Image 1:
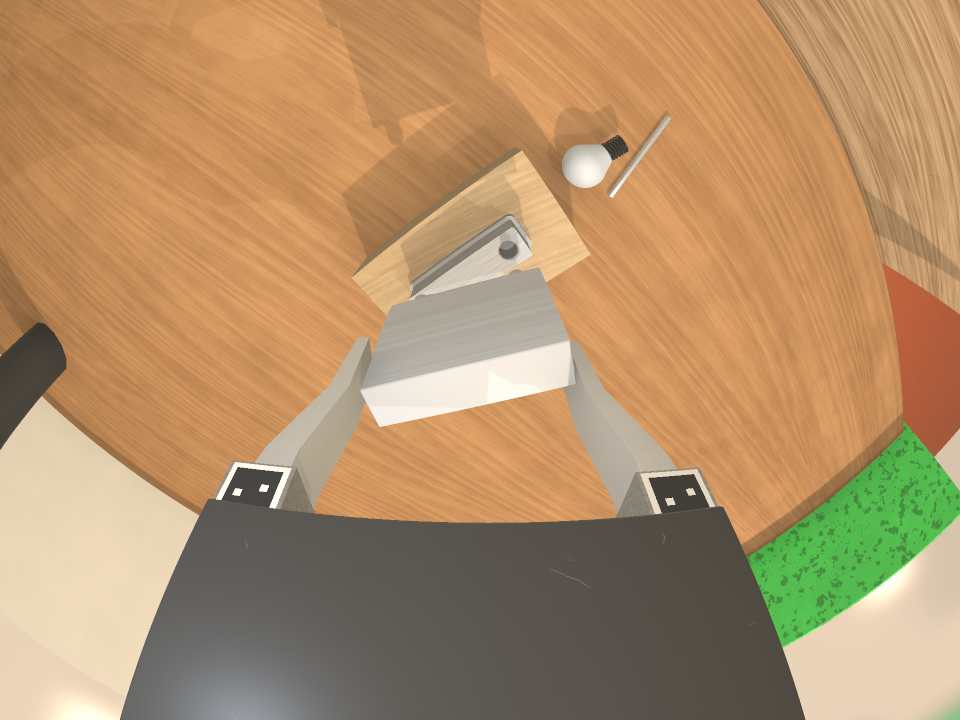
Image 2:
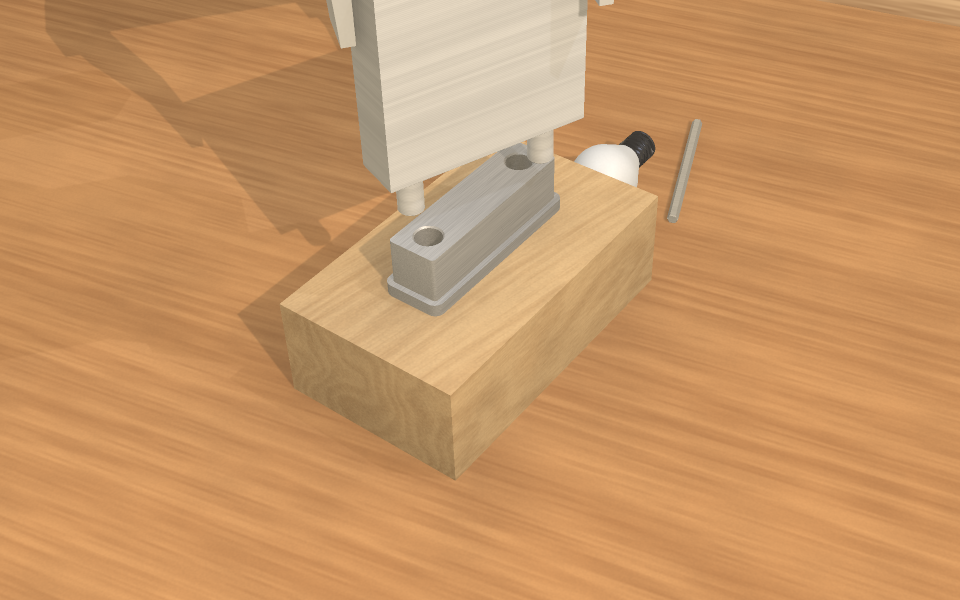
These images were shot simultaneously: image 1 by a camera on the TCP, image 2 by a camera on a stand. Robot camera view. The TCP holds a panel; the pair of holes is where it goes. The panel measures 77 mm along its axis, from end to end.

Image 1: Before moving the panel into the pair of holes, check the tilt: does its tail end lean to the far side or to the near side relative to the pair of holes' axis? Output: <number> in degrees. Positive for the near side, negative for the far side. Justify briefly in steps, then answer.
If it were straight, the panel would be seen about 23° from end-on
It's seen about 23° from end-on
Its tail end leans 23 - 23 = 0°
Answer: 0
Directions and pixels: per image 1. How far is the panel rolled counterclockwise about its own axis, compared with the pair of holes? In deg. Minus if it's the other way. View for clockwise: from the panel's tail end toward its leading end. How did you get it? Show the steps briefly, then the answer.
Across its leading end, its midline runs from (414, 303) to (524, 275)
Matched to the pair of holes, that would run from (424, 319) to (516, 257)
So it's rolled about 21° clockwise
Answer: -21
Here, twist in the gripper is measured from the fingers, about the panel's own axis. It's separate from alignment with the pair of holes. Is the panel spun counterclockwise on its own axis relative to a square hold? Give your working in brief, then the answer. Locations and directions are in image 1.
Across its leading end, its midline runs from (414, 303) to (524, 275)
Square in the fingers, that would run from (411, 288) to (526, 290)
So it's rolled about 17° counterclockwise
Answer: Yes
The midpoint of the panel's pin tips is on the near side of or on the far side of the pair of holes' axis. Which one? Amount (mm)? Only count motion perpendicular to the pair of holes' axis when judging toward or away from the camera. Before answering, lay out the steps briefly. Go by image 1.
Image 1: leading end at (468, 289), pair of holes at (469, 277)
Image 2: leading end at (477, 182), pair of holes at (475, 197)
Let g be the gap along the axis, d the offset away from image 1's camera, and s the offset to the right in image 1
s ≈ 0.0 mm
In image 1 it looks 5.7 mm out along the axis: 0.36 g + 0.93 d = 5.7
In image 2 it looks 4.4 mm out along the axis: 0.79 g - 0.59 d + 0.15 s = 4.4
Solving: g = 7.9 mm, d = 3.1 mm
Answer: 3.1 mm to the far side
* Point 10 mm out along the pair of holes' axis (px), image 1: (468, 284)
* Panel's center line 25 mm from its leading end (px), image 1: (468, 312)
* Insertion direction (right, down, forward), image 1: [-0.01, -0.55, 0.84]
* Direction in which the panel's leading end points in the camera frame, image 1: [-0.01, -0.55, 0.84]
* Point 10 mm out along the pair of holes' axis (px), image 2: (474, 171)
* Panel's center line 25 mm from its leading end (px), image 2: (474, 113)
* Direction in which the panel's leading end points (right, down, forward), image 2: [0.02, 0.74, 0.67]
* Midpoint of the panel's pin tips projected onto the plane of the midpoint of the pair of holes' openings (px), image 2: (477, 203)
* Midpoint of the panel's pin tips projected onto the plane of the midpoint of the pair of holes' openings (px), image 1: (469, 282)
